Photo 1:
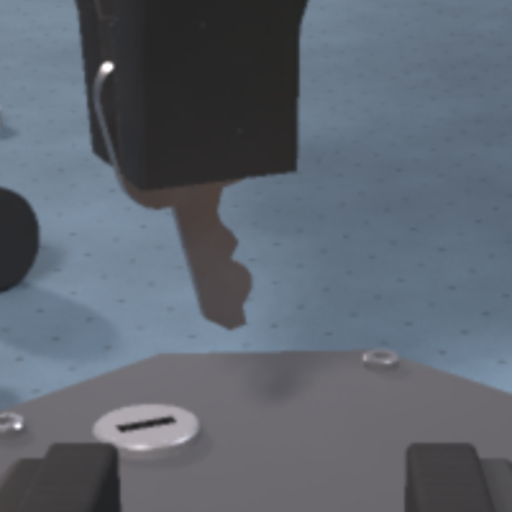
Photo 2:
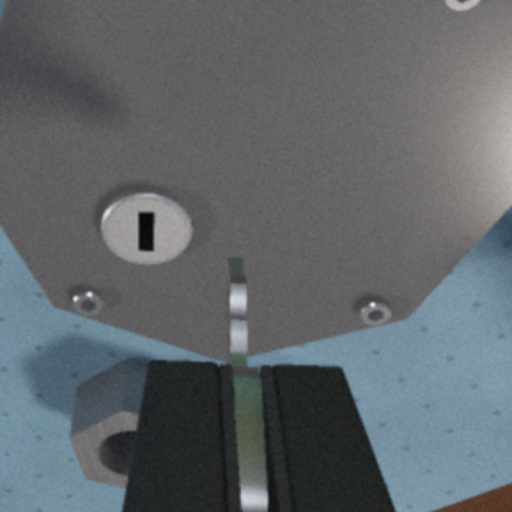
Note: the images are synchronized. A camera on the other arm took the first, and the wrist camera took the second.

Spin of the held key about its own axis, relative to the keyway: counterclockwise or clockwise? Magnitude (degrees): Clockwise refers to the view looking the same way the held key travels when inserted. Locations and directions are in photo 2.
0 degrees
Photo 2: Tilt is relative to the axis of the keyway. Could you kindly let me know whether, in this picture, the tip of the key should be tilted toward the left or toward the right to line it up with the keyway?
The tip should be tilted toward the left.
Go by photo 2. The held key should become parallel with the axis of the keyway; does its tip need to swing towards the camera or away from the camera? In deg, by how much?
Away, 12 degrees
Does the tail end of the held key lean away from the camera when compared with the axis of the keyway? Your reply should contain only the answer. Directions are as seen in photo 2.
Yes
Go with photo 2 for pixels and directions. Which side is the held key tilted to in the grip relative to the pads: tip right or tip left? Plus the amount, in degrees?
Right, 1 degree
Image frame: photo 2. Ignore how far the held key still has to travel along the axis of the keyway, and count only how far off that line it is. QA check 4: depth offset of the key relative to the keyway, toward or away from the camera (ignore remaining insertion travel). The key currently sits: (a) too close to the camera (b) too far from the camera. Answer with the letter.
a
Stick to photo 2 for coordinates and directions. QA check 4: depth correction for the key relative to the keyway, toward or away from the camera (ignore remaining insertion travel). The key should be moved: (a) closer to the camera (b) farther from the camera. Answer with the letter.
b
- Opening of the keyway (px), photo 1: (146, 424)
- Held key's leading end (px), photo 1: (235, 325)
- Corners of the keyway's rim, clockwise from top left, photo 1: (114, 426), (171, 416), (177, 422), (120, 433)
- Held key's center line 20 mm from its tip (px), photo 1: (201, 197)
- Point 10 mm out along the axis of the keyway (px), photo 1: (142, 365)
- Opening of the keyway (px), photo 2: (146, 231)
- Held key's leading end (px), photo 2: (235, 262)
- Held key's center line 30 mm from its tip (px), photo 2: (240, 458)
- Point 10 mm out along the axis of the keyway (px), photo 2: (144, 267)
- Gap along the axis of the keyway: 1.98 cm
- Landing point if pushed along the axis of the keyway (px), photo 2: (227, 188)
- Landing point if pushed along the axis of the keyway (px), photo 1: (240, 447)
